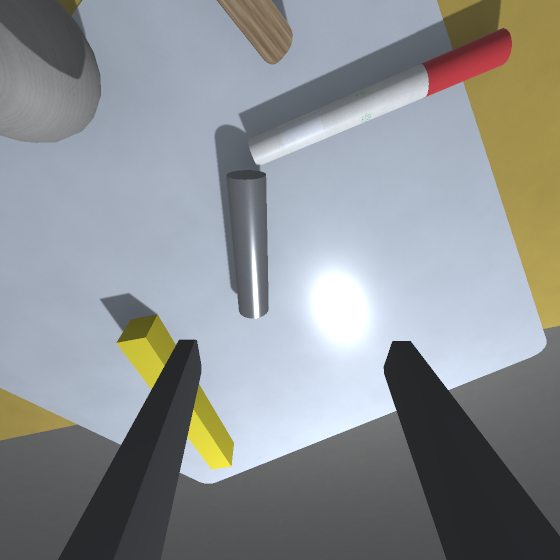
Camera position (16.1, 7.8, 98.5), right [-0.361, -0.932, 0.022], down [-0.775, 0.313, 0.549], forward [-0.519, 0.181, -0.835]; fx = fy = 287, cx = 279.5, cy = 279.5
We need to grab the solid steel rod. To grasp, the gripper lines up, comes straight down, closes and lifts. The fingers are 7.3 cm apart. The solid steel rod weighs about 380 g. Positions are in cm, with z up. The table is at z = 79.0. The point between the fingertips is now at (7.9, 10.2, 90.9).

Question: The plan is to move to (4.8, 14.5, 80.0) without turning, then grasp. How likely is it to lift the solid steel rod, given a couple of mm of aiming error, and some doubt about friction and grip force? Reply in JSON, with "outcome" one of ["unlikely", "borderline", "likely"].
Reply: {"outcome": "likely"}
